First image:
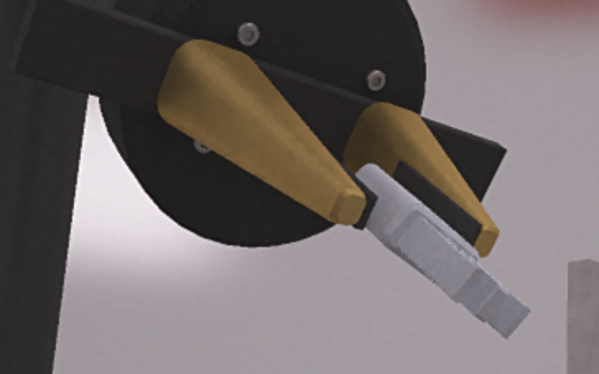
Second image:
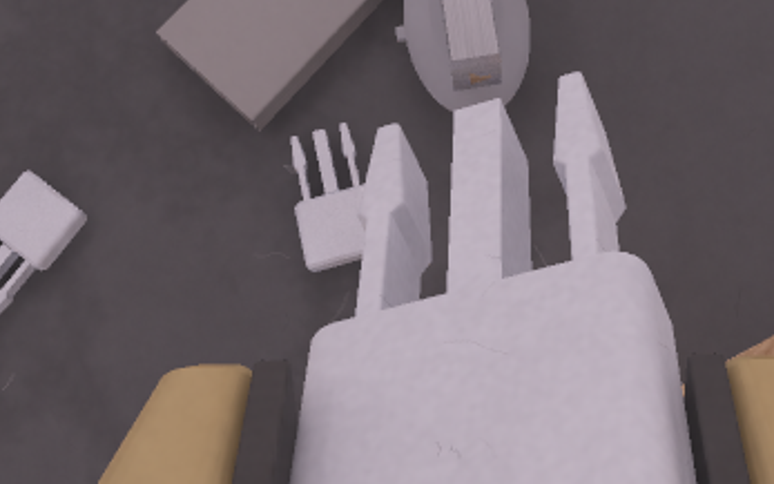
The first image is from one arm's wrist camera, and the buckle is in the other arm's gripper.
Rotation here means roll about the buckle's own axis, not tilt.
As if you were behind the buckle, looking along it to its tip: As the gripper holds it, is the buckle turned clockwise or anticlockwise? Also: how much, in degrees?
19 deg anticlockwise
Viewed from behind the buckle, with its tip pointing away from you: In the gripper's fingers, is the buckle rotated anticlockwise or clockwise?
Anticlockwise
